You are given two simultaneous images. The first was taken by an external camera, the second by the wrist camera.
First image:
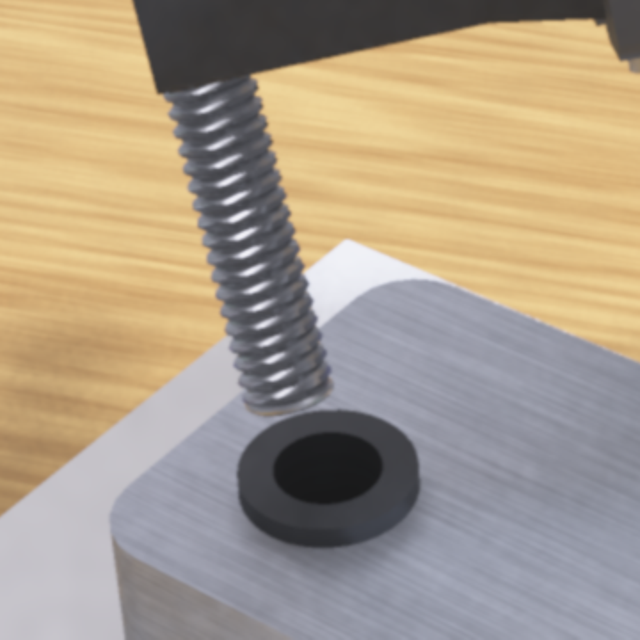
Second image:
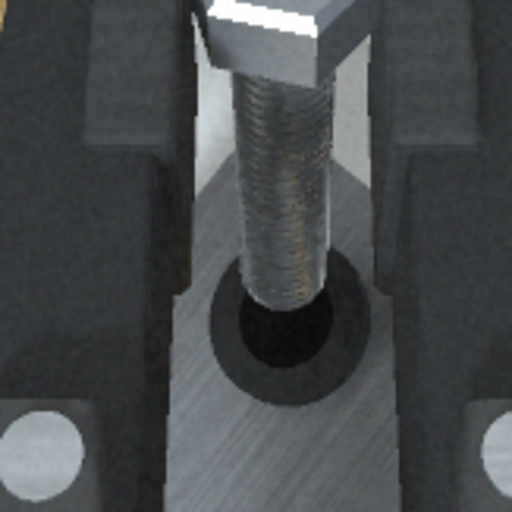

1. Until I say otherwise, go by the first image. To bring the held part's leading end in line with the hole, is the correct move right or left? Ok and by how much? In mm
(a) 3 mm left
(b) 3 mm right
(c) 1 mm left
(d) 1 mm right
b
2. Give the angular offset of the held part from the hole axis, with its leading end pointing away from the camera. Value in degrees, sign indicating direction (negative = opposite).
-18
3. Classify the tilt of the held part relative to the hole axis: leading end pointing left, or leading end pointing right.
Right
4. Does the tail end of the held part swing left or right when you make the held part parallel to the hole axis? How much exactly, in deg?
Right, 9°
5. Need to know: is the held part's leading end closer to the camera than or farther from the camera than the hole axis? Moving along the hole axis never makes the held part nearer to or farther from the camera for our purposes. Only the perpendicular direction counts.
Farther
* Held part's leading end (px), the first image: [290, 398]
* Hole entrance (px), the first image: [327, 467]
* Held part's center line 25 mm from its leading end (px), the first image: [218, 119]
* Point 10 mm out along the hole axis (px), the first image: [321, 376]
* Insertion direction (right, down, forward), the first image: [0.02, 0.81, 0.59]
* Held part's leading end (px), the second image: [283, 270]
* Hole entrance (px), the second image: [285, 316]
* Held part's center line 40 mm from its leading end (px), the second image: [283, 53]
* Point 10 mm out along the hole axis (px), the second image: [250, 293]
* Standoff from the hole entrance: 6 mm
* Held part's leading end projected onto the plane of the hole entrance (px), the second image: [304, 285]
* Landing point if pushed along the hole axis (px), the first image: [295, 455]
